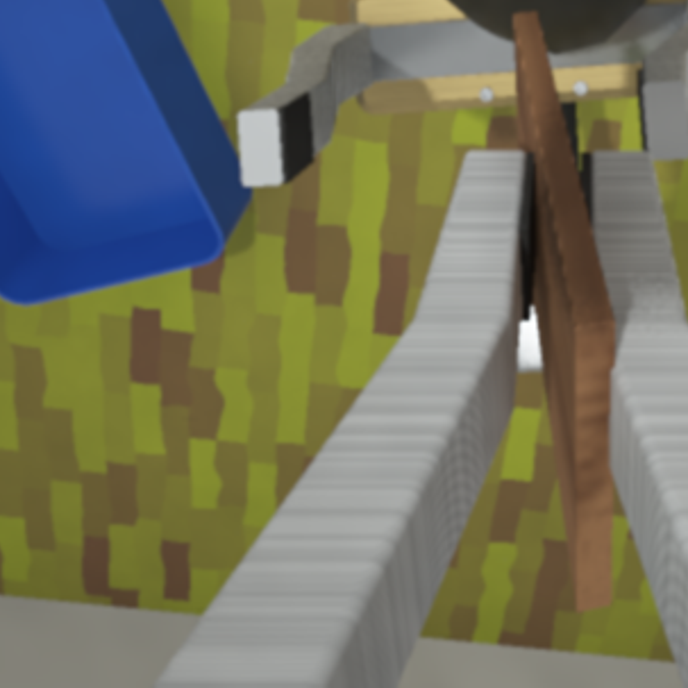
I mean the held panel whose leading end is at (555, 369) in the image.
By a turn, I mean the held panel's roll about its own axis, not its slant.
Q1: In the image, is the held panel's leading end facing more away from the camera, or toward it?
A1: Away
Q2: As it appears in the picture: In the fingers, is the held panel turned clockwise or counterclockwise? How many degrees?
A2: Counterclockwise, 11°
